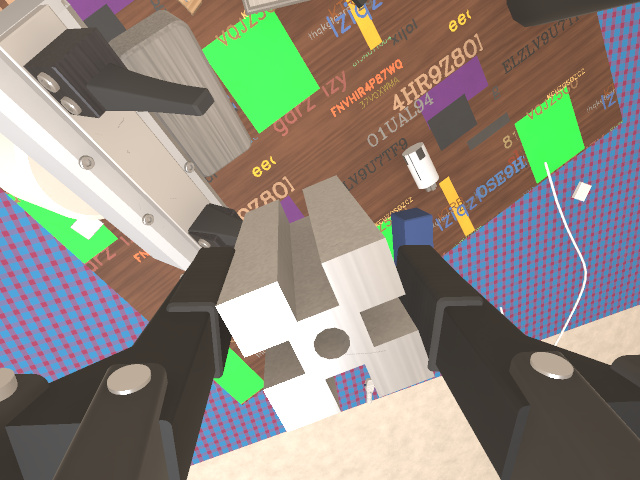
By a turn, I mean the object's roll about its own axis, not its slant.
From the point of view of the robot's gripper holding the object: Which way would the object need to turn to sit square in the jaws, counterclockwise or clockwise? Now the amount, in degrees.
22.7 degrees clockwise
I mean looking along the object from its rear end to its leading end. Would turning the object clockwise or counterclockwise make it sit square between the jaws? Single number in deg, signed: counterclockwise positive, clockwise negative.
-22.7
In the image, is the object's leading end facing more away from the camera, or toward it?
Away
